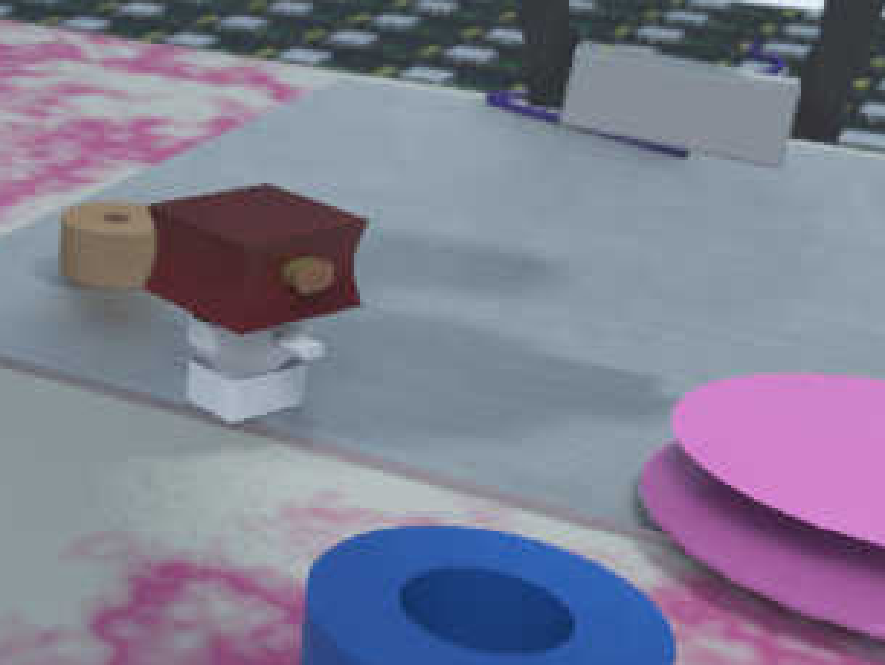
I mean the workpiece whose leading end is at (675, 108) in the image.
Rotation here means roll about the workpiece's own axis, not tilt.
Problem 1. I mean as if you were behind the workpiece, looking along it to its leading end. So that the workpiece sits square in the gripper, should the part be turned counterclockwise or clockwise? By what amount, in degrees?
5 degrees clockwise
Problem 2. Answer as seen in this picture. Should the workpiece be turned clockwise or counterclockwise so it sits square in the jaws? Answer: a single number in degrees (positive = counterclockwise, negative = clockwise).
+5
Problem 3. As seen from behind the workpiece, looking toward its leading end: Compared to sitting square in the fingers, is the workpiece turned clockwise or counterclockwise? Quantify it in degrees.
5 degrees counterclockwise
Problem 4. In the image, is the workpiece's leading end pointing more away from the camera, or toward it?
Toward
